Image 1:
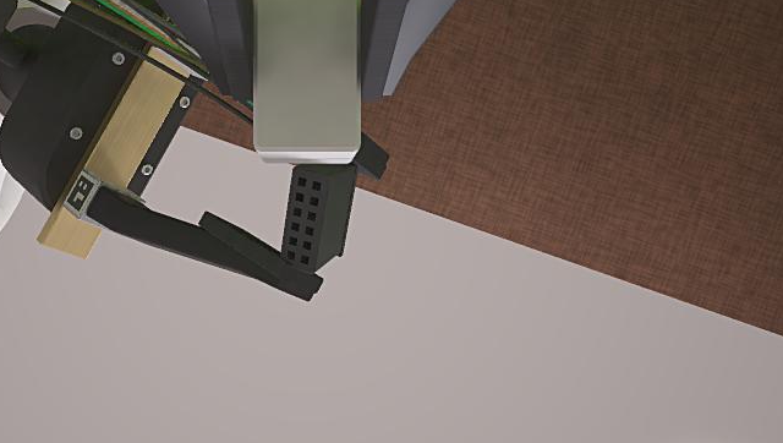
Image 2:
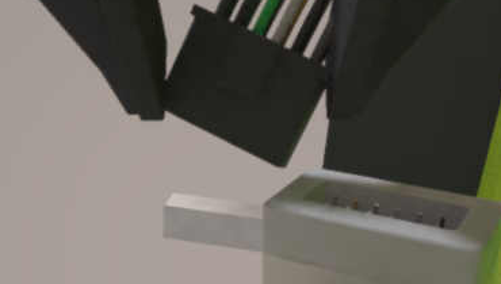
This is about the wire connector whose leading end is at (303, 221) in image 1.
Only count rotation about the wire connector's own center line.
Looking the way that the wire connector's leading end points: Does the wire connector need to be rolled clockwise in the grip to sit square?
No
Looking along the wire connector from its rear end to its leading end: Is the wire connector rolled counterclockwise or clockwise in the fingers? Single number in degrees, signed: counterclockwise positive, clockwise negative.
-12
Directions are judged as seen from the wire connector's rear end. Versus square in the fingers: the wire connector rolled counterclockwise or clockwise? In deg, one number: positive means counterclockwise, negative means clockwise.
-12
